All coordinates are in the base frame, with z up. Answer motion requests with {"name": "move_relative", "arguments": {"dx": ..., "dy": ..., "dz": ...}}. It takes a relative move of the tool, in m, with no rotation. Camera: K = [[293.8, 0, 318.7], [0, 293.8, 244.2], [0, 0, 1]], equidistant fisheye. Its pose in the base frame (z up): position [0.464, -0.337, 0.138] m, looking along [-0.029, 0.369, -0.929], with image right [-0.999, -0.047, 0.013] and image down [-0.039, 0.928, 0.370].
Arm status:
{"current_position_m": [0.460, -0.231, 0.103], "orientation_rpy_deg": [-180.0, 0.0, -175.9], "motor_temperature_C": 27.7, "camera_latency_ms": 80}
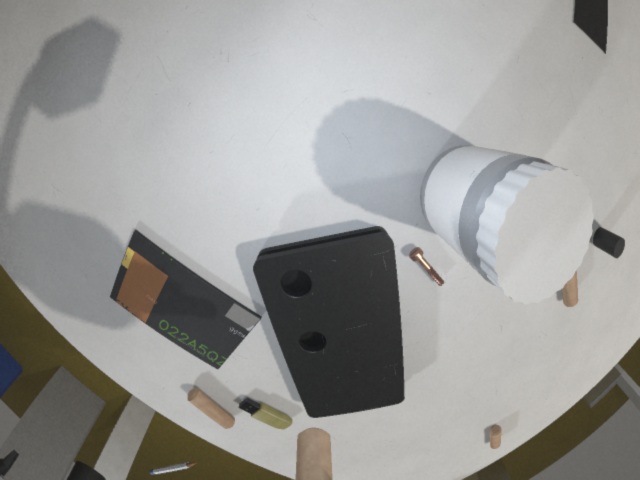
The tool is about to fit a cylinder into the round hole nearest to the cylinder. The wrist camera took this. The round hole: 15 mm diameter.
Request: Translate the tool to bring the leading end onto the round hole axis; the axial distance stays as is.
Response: {"name": "move_relative", "arguments": {"dx": 0.001, "dy": 0.001, "dz": 0.000}}

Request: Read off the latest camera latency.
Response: 80 ms
